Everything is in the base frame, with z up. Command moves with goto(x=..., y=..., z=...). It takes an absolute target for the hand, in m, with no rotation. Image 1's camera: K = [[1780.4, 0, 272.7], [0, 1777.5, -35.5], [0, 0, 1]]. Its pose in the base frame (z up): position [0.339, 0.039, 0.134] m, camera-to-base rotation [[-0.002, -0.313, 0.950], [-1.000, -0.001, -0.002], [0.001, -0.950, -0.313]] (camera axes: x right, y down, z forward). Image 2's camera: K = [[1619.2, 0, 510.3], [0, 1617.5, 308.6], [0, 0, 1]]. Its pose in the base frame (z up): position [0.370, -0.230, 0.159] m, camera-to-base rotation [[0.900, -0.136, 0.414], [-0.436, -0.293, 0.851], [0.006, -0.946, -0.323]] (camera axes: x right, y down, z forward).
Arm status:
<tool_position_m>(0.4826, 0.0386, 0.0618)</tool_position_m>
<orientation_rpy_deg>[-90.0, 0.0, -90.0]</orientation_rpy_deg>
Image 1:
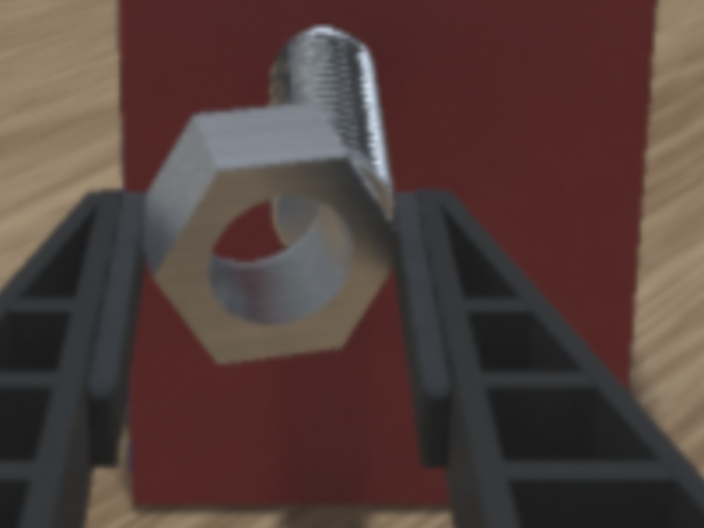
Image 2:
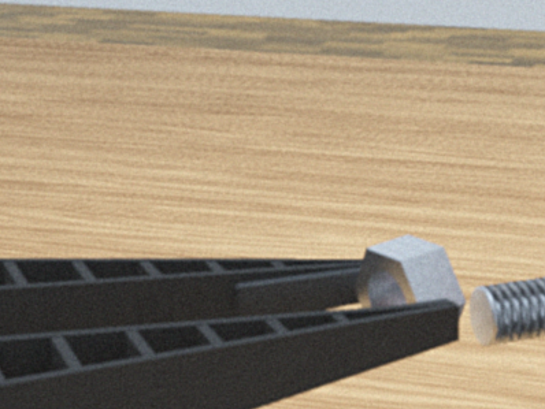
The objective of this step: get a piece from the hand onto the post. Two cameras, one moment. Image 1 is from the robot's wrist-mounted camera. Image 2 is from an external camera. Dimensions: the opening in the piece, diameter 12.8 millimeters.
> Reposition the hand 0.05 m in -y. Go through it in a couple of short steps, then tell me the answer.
Now at (0.4826, 0.0386, 0.0618)
Move by (0.0000, -0.0500, 0.0000)
x: 0.4826 + 0.0000 = 0.4826
y: 0.0386 - 0.0500 = -0.0114
z: 0.0618 + 0.0000 = 0.0618
Answer: goto(x=0.4826, y=-0.0114, z=0.0618)
